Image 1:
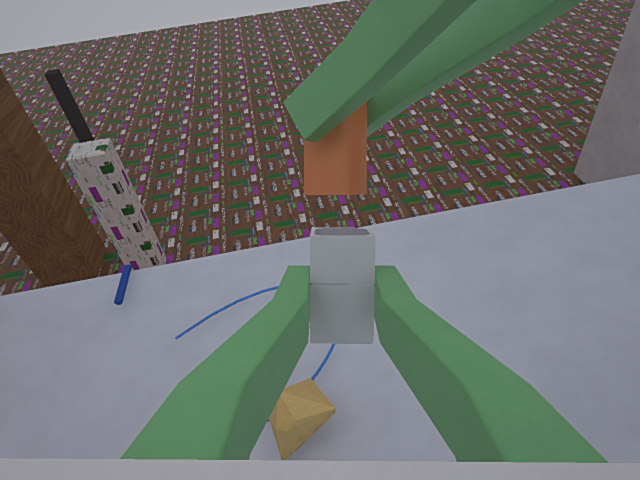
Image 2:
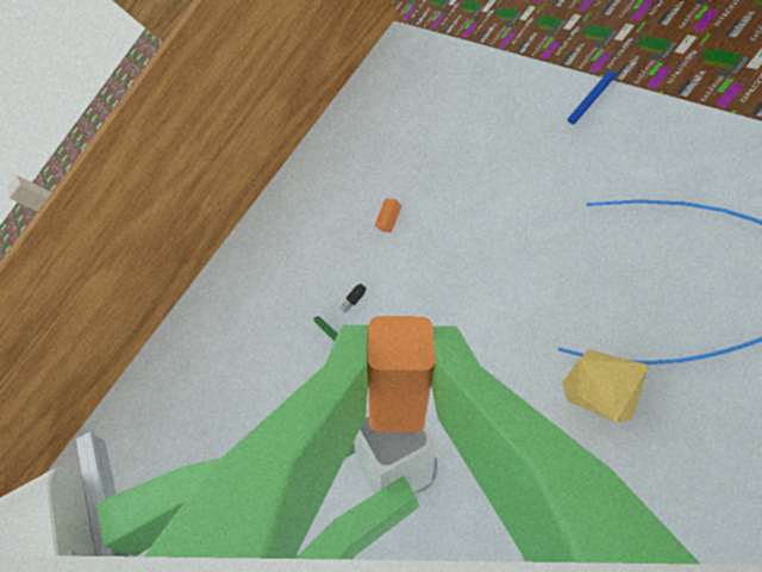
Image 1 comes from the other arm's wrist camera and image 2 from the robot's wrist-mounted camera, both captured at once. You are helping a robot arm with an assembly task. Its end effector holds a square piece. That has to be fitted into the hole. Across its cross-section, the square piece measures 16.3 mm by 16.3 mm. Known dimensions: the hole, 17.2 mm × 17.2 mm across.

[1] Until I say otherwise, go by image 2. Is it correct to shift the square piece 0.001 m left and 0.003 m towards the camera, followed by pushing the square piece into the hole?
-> Not yet. Roll the square piece 29.2° counterclockwise, as seen from its tail end. Then make that move, and push it straight in.
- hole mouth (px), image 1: [341, 231]
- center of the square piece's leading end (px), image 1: [335, 194]
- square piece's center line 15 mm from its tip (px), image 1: [335, 147]
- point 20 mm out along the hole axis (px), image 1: [341, 168]
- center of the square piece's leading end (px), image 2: [396, 406]
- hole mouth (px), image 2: [393, 432]
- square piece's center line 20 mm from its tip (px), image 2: [399, 369]
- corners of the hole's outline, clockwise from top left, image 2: [355, 422], [403, 398], [431, 442], [382, 469]
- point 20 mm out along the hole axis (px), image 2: [392, 401]
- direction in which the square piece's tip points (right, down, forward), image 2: [-0.01, 0.66, 0.75]
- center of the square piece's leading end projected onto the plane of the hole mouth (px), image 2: [396, 423]
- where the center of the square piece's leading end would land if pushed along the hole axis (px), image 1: [335, 230]
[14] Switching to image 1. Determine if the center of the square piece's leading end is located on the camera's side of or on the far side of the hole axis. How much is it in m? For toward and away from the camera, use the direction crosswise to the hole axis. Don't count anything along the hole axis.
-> 0.002 m to the far side
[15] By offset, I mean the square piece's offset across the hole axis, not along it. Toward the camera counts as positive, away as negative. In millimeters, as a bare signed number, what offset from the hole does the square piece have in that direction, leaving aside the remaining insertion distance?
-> -2
